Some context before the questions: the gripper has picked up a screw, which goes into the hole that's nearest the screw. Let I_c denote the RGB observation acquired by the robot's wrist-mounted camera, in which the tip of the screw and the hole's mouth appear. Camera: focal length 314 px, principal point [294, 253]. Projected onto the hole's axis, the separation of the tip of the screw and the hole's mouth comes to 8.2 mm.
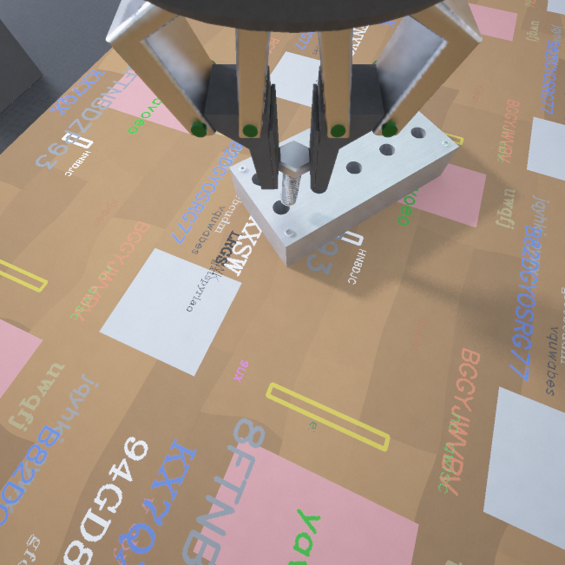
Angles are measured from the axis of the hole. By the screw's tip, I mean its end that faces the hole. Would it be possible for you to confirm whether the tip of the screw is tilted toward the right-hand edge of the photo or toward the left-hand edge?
It is tilted toward the left-hand edge.

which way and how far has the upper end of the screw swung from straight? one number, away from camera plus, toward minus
-6°

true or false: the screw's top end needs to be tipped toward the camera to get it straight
false

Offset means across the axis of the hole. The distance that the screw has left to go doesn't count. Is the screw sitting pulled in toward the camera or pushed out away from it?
Pulled in toward the camera, 1.0 mm.

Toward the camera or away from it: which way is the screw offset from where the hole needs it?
Toward

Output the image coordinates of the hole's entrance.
[281, 207]

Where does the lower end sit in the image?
[288, 199]

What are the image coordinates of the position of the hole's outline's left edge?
[272, 207]

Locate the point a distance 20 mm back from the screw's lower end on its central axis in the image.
[291, 175]

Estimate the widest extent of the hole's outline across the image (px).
17 px

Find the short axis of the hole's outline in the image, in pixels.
15 px

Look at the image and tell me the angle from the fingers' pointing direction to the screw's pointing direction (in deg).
7°

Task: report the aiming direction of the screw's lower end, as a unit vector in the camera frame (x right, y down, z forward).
[-0.09, 0.33, 0.94]

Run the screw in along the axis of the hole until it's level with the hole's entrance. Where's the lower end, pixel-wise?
[288, 208]

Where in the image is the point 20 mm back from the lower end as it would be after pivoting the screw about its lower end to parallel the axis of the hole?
[287, 171]

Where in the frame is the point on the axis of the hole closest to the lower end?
[280, 197]

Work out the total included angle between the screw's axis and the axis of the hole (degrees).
7°
